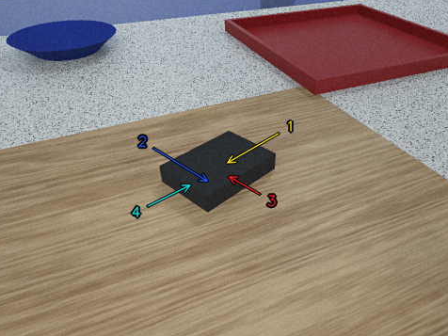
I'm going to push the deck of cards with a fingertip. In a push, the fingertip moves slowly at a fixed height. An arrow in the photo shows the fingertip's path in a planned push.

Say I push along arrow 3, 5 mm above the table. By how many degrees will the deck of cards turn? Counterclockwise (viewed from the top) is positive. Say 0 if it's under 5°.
0
